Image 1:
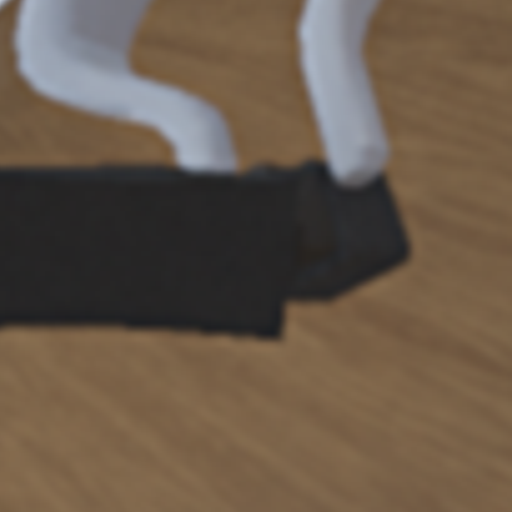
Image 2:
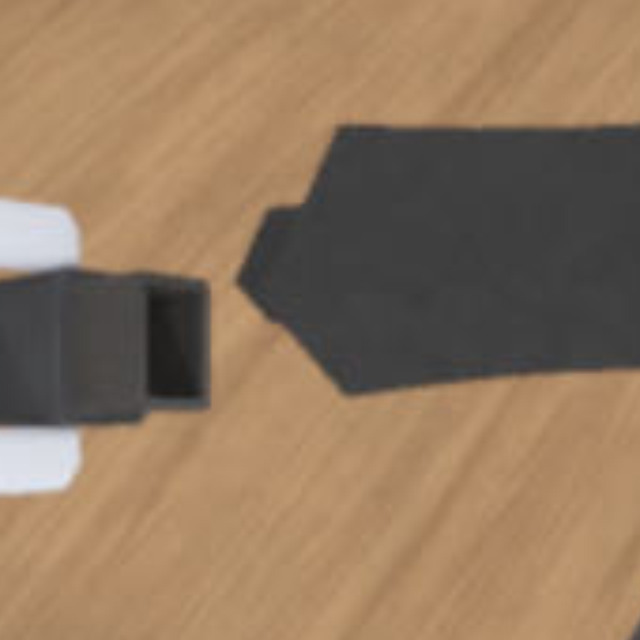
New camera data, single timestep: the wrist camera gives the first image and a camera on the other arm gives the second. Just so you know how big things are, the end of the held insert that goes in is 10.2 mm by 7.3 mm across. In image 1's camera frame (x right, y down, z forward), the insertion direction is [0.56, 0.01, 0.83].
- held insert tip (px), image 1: (267, 250)
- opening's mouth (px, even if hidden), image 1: (233, 227)
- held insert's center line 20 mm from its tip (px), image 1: (145, 246)
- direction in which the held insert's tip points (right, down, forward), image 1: [0.59, -0.01, 0.81]
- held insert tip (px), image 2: (266, 265)
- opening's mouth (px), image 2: (174, 342)
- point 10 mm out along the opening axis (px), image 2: (248, 337)
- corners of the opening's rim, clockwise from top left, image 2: (146, 284), (201, 291), (202, 398), (146, 398)
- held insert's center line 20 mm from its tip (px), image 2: (429, 255)
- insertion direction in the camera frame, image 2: [-0.89, 0.02, 0.45]
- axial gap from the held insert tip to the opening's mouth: 6.8 mm
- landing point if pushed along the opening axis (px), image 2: (218, 271)
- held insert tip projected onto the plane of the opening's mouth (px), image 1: (302, 252)
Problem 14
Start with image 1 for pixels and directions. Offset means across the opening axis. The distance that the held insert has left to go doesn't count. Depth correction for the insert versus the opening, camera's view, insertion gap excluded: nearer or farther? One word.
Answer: farther
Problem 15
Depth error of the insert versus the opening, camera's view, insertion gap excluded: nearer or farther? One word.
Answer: nearer
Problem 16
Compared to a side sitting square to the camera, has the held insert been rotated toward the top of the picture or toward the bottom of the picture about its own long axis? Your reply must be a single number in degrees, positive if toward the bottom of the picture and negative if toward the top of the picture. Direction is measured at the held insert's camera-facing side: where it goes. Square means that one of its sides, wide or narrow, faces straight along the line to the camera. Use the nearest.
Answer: +5
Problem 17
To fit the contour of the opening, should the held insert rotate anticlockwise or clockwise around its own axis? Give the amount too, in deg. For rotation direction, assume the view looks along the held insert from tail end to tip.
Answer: 31° anticlockwise
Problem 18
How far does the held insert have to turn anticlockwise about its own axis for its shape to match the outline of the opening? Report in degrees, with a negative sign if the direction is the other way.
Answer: +31
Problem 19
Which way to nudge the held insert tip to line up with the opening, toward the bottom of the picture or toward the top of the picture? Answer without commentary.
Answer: up
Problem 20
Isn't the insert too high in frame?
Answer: No
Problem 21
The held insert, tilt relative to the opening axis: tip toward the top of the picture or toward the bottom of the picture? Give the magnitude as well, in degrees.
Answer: 1° up
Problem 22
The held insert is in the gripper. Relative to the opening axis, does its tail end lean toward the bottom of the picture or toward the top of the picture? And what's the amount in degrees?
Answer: 1° down
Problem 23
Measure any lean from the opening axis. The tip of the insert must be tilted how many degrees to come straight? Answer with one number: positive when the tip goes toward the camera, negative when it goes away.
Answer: -2°
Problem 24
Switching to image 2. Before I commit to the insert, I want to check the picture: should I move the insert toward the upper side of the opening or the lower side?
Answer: Move it toward the lower side in the picture.
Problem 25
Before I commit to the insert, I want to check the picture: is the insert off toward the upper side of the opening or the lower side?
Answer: It's off toward the upper side in the picture.
